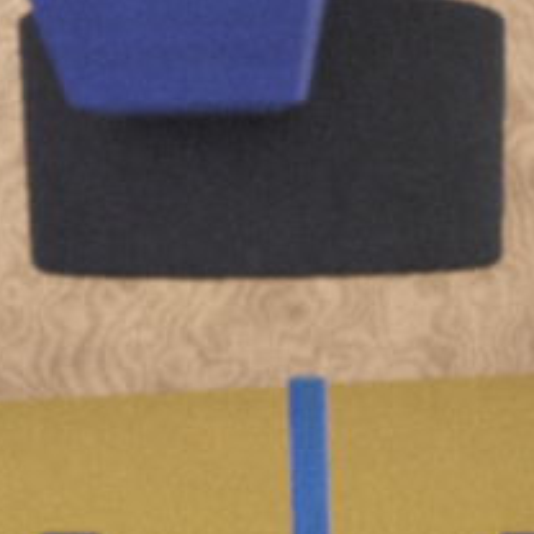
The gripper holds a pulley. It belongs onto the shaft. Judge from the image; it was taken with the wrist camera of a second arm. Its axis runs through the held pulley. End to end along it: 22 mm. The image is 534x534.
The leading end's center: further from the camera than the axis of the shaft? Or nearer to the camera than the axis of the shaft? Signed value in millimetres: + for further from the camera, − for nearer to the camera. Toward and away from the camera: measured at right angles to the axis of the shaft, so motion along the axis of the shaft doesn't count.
-1
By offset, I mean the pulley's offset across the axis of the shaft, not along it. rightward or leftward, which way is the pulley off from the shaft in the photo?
leftward
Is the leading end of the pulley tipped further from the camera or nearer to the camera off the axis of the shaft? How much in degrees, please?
Nearer, 5°
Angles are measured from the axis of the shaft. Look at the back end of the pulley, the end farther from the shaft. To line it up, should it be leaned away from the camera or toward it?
Toward it
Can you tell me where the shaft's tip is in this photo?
(306, 376)
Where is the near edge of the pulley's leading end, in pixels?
(265, 280)
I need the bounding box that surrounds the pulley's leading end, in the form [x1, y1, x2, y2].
[32, 257, 502, 281]
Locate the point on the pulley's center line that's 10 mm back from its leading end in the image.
(267, 159)
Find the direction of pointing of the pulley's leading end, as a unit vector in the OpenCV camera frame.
[0.01, 0.99, 0.17]
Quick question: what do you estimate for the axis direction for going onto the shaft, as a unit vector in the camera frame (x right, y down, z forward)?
[0.02, 0.97, 0.26]
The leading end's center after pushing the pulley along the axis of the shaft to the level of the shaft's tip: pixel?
(273, 381)
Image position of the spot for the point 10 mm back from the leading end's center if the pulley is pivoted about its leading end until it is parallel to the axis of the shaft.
(265, 159)
